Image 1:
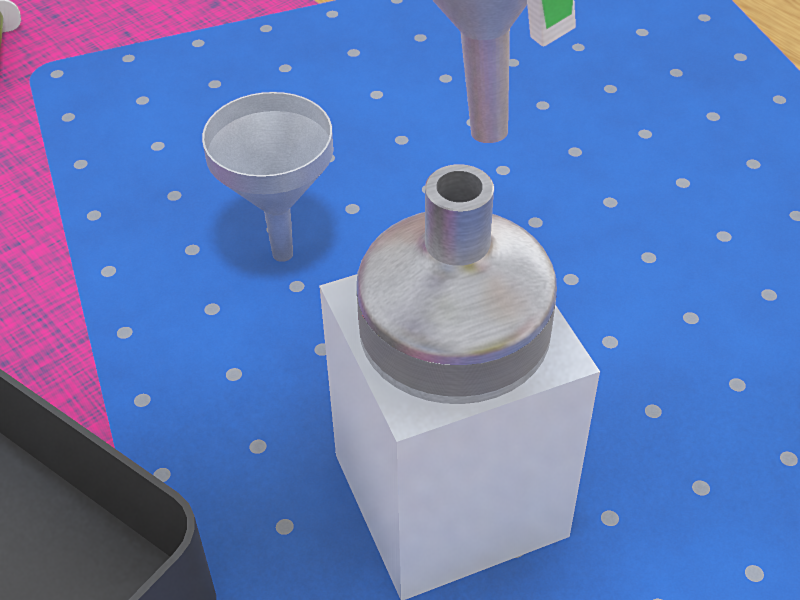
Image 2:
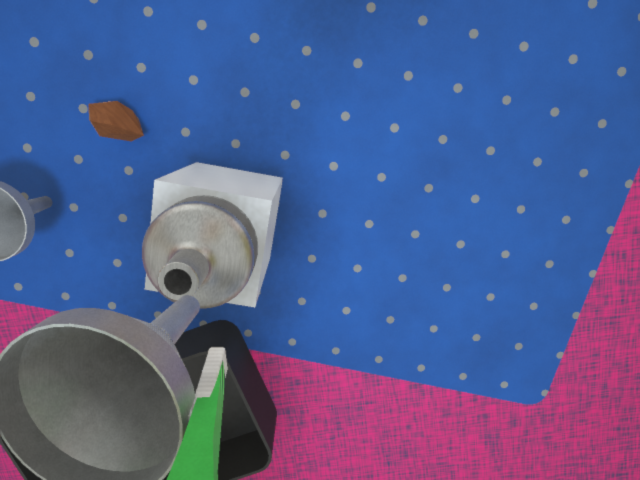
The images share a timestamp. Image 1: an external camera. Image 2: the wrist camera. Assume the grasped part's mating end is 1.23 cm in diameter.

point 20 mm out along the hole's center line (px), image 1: [461, 133]
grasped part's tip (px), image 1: [489, 132]
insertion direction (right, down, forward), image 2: [-0.01, -0.26, 0.96]
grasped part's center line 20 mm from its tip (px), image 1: [486, 67]
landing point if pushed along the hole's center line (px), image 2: [204, 281]
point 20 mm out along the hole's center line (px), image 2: [165, 297]
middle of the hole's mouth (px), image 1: [459, 186]
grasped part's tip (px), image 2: [188, 305]
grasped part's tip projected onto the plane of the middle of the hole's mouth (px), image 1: [485, 212]
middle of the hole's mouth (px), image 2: [177, 281]
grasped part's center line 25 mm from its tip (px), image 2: [163, 332]
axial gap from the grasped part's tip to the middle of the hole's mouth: 29.3 mm

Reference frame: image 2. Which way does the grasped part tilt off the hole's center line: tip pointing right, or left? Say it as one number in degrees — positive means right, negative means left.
7

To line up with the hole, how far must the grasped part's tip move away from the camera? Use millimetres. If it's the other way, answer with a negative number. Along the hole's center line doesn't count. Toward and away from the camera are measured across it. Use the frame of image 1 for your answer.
10.3

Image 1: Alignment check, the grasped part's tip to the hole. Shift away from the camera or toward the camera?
away
